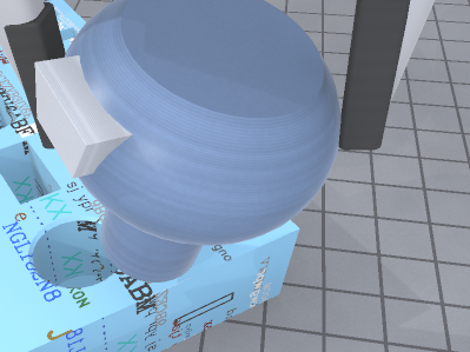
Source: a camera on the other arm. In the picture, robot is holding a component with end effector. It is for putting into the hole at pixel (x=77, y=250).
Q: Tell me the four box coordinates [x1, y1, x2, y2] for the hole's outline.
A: [32, 218, 122, 285]
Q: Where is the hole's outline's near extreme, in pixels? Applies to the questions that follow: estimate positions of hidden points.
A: x=78, y=285
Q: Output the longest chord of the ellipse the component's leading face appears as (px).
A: 93 px
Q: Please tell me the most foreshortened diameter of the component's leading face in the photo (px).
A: 72 px
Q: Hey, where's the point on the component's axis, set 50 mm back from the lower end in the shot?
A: x=215, y=68
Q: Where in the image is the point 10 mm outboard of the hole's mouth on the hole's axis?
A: x=73, y=223
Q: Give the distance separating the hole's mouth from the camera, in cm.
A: 15.5 cm
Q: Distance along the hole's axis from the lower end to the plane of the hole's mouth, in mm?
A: 9.9 mm
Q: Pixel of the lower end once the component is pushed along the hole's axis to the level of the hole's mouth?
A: x=148, y=269
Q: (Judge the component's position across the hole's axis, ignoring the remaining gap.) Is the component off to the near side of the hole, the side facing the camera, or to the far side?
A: near
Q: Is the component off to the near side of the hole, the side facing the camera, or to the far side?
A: near
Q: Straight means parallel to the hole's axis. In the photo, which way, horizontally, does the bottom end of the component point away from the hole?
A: Left
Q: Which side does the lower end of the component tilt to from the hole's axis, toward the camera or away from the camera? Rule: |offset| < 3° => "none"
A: away
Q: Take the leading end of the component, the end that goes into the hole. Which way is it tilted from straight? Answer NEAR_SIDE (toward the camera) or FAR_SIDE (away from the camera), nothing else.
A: FAR_SIDE
